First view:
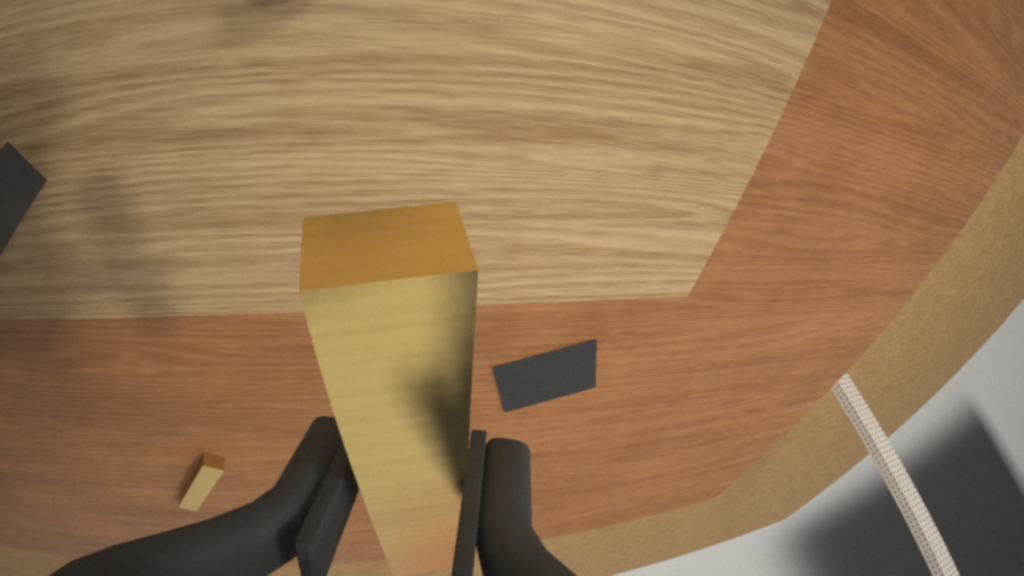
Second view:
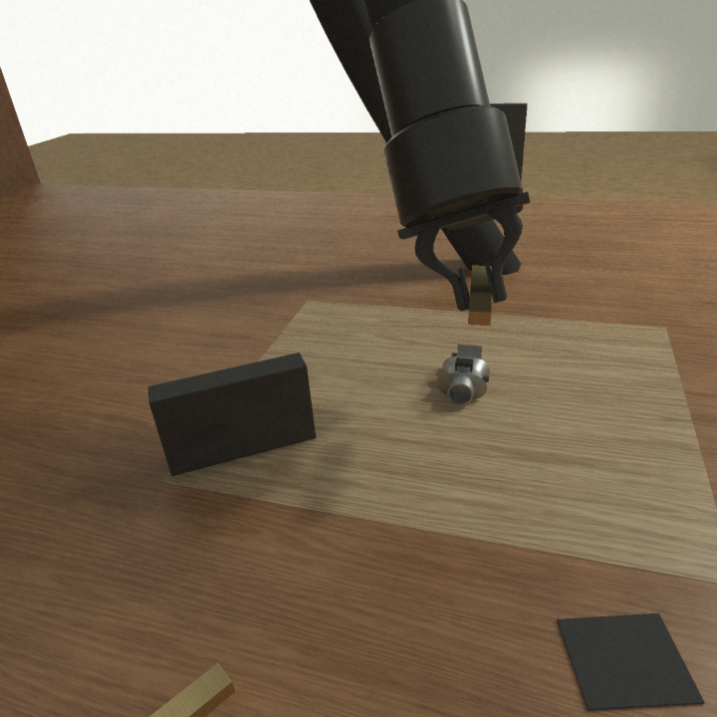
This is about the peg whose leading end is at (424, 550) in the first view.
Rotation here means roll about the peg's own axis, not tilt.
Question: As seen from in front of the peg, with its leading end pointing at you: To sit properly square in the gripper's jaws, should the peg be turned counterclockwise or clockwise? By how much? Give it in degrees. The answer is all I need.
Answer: 18° counterclockwise
